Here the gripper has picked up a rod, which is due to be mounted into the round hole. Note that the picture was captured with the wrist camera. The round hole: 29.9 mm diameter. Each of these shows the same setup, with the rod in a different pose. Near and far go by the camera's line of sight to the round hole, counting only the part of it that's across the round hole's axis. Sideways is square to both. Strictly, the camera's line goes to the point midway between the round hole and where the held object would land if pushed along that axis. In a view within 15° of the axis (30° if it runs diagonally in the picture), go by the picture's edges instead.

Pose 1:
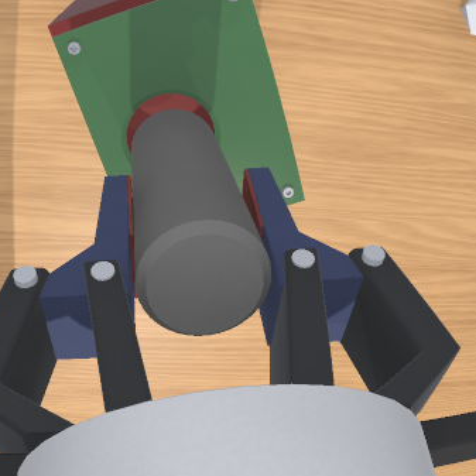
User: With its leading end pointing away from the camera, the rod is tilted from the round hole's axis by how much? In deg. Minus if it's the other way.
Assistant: 0
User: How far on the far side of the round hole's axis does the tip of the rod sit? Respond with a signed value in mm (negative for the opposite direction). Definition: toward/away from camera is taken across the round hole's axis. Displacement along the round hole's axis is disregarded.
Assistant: -0.1
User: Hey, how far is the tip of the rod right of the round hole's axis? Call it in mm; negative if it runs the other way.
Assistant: -0.1
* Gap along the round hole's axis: 11.0 mm

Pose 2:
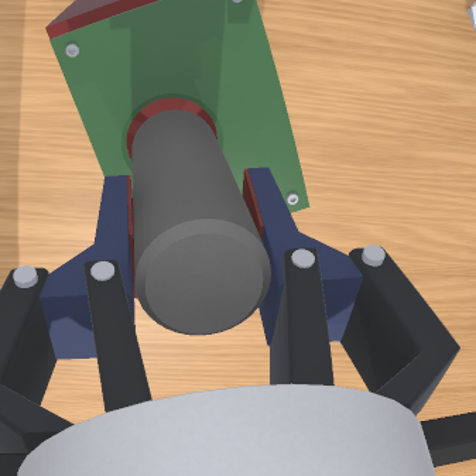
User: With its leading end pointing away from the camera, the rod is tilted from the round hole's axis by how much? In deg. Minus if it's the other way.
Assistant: 0
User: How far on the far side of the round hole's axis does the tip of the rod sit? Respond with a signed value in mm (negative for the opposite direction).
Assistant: 0.4
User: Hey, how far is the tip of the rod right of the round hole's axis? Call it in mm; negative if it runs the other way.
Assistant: 0.1
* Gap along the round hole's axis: 4.8 mm

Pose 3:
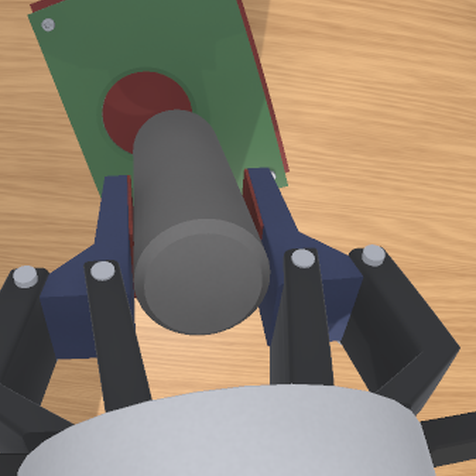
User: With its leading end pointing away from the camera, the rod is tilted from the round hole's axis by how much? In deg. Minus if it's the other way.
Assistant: 1
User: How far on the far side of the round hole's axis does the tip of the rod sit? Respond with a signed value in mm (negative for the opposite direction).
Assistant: 6.6
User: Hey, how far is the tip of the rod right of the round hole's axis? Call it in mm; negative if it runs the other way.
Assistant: 10.5
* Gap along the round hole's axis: 9.8 mm

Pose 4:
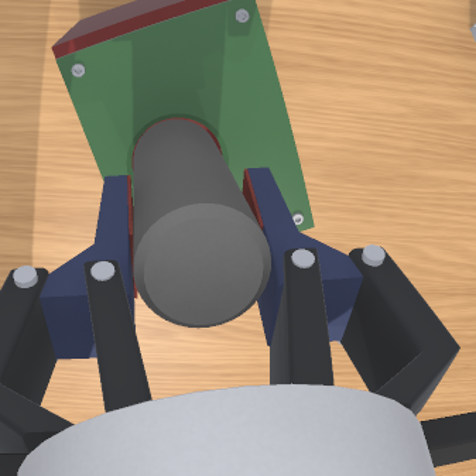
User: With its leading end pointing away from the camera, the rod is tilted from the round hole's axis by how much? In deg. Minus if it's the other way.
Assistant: 3
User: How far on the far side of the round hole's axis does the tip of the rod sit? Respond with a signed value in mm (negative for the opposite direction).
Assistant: -2.4
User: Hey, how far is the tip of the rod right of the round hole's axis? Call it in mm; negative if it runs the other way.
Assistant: -0.4
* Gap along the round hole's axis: 2.8 mm

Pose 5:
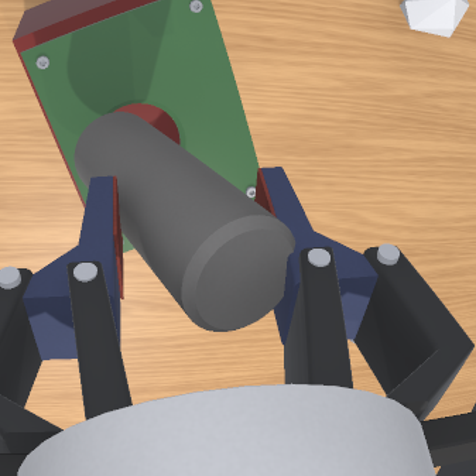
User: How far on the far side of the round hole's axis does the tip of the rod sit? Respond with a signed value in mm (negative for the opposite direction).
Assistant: -7.8
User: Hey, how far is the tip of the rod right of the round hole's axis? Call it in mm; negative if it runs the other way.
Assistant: -8.1
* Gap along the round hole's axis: 17.4 mm

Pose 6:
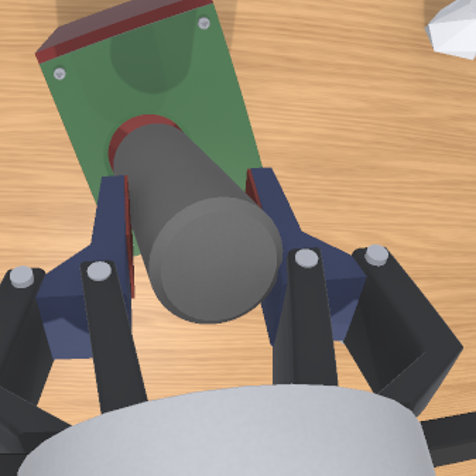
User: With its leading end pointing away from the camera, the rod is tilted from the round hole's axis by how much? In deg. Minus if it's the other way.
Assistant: 3
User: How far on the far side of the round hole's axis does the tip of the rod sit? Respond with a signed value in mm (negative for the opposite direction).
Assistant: -5.3
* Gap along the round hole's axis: 26.8 mm

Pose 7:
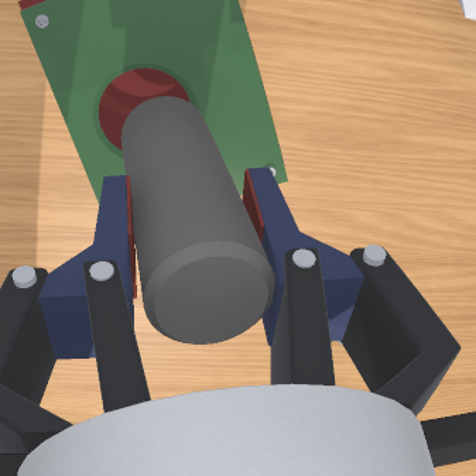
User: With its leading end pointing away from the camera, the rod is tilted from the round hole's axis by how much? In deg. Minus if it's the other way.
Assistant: -7
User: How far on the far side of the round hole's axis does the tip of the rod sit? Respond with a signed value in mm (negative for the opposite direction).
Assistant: 5.6
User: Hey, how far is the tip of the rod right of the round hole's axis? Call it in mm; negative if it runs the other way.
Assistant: 4.9
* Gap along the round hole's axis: 5.8 mm

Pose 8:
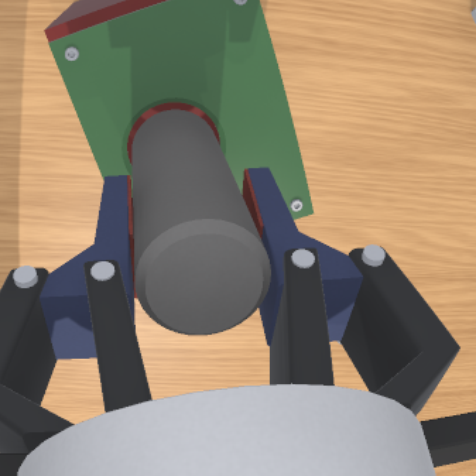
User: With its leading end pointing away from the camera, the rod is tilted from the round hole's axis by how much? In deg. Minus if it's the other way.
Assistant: 0
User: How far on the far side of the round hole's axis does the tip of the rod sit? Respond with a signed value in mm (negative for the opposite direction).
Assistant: 0.0
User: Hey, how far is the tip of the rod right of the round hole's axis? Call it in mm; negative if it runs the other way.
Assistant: 0.0
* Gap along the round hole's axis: 0.2 mm
